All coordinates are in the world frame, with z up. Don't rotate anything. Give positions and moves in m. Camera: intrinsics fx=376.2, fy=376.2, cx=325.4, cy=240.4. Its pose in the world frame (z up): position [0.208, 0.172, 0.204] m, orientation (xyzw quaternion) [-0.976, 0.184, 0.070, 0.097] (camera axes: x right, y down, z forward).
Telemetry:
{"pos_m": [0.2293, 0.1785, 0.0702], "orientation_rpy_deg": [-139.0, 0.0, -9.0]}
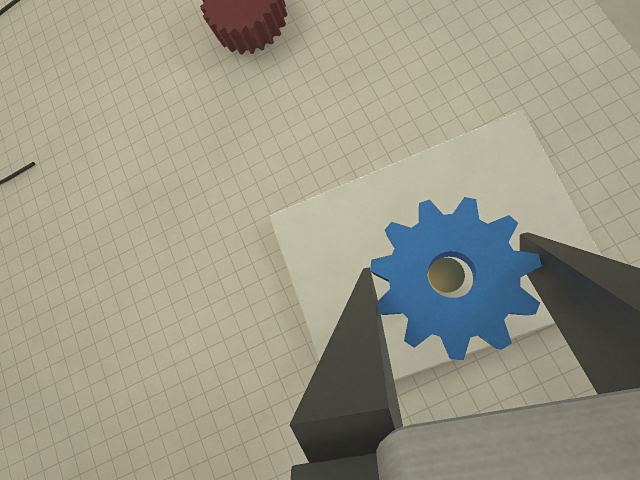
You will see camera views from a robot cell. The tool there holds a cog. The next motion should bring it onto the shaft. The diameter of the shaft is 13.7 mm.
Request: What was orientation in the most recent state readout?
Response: [-139.0, 0.0, -9.0]
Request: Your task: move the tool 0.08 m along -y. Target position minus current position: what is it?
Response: [0.0000, -0.0800, 0.0000]
